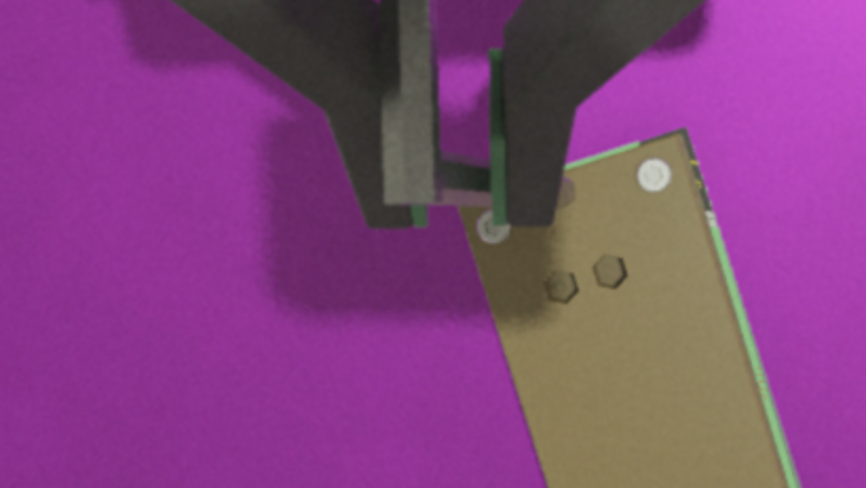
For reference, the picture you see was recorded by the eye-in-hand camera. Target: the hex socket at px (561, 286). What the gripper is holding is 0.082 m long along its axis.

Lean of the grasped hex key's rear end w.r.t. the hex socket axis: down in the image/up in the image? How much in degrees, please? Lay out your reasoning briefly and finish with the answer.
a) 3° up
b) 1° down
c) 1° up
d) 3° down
Tip at [560, 191]
50 mm back along its center line: [483, 182]
If it were straight, that would be at [488, 205]
The difference has a component of 23.0 px up in the image
At about 8.02 px/mm, that's 23.0 / 8.02 = 2.9 mm
Its rear end leans asin(2.9 / 50) = 3° that way, so its tip points down in the image
Answer: a

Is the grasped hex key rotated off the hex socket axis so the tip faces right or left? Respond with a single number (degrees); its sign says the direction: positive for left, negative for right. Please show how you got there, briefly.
Tip at [560, 191]
50 mm back along its center line: [483, 182]
If it were straight, that would be at [488, 205]
The difference has a component of 4.5 px left
At about 7.77 px/mm, that's 4.5 / 7.77 = 0.6 mm
Its rear end leans asin(0.6 / 50) = 1° that way, so its tip points right
Answer: -1

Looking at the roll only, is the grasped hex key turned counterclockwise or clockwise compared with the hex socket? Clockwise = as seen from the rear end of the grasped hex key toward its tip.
Clockwise

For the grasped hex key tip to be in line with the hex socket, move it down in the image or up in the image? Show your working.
Tip at [560, 191], hex socket at [561, 286]
Gap along the axis ≈ 9.4 mm
Pushed straight in, it lands at [569, 189]
Its miss has a component of 96.9 px up in the image
Scale that way ≈ 5.79 px/mm
Offset = 96.9 / 5.79 = 16.7 mm
Answer: Down

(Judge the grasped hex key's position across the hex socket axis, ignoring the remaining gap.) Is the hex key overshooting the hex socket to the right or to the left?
right

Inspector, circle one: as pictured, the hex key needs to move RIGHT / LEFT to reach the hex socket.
Left

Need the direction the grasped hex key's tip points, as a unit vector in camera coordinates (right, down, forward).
[0.17, -0.09, 0.98]

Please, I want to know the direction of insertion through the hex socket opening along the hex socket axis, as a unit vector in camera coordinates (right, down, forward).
[0.16, -0.14, 0.98]
